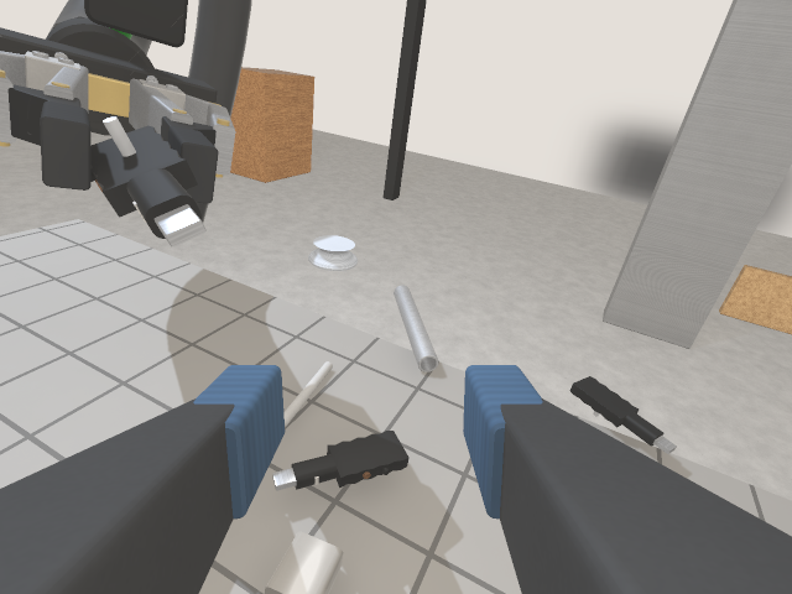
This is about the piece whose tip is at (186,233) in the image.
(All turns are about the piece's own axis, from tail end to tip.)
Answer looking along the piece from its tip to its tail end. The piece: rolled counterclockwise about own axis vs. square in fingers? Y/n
yes

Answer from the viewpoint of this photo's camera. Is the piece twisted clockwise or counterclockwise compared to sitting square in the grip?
counterclockwise

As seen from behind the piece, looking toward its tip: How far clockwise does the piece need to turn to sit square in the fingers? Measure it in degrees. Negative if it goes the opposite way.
-30
